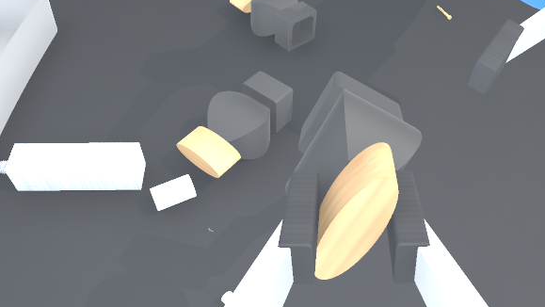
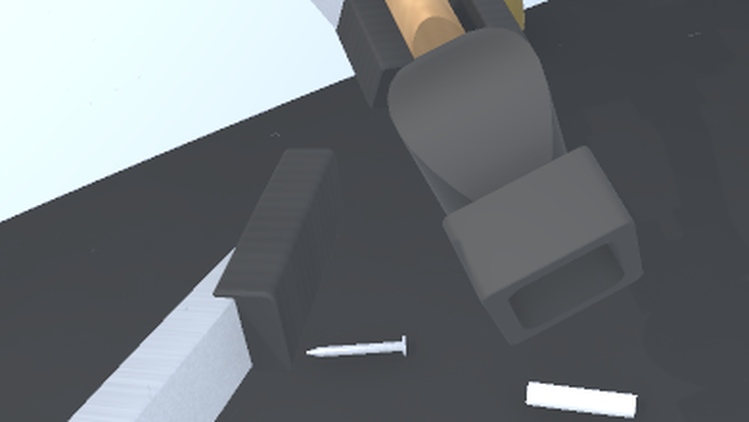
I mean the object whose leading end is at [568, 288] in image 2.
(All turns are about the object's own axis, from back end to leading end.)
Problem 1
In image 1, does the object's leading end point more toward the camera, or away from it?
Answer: away
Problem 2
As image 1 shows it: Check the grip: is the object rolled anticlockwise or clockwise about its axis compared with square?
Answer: clockwise
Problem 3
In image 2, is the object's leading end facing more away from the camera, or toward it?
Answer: toward
